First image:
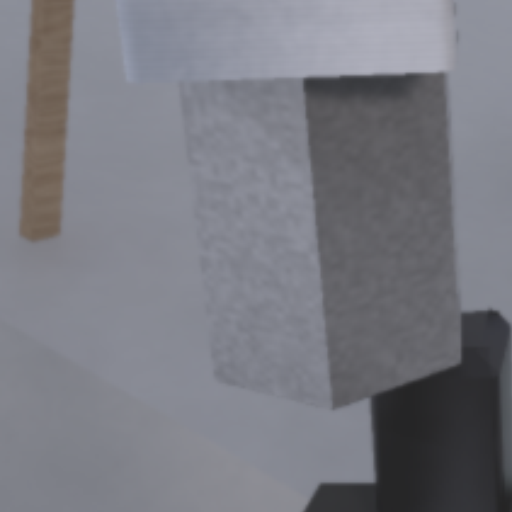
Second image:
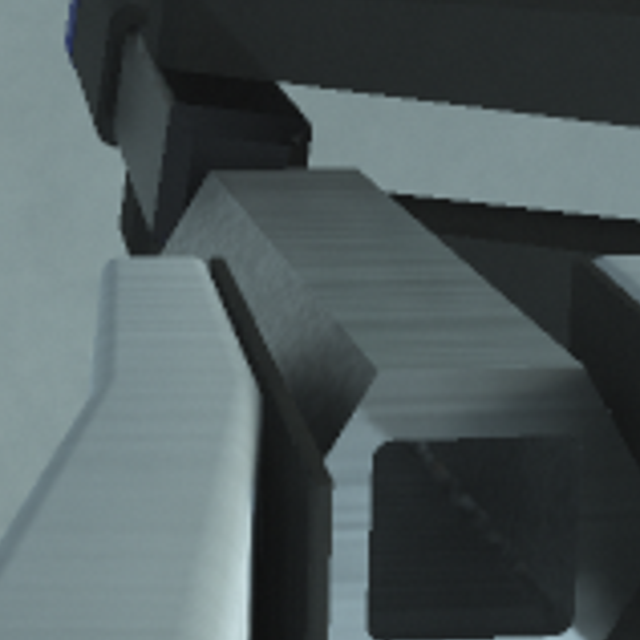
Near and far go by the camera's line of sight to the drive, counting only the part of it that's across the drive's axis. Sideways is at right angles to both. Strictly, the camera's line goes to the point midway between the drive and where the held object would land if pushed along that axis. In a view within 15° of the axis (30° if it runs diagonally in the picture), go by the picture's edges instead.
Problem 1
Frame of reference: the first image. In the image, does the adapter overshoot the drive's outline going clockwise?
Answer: No.

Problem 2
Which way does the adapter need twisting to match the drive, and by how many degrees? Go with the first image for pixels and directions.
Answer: Clockwise, 7°

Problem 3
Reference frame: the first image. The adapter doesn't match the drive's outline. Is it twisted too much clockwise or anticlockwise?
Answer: anticlockwise

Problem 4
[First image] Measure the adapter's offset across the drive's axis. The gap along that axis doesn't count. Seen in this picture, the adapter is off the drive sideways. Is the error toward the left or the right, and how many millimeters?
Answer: Toward the left, 7.0 mm

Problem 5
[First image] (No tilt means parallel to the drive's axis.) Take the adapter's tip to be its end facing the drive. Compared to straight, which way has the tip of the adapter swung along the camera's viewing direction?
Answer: Away from the camera

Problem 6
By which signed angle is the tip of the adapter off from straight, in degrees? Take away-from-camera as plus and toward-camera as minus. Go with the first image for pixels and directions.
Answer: +4°

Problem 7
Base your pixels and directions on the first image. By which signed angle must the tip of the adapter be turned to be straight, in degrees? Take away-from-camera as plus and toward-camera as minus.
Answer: -4°

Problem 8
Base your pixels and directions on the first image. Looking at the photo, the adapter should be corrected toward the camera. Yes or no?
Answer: No

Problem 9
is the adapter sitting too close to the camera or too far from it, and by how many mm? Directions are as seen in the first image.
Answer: too close to the camera, 2.4 mm

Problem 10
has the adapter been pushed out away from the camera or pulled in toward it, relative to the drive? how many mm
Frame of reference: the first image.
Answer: pulled in toward the camera, 2.4 mm
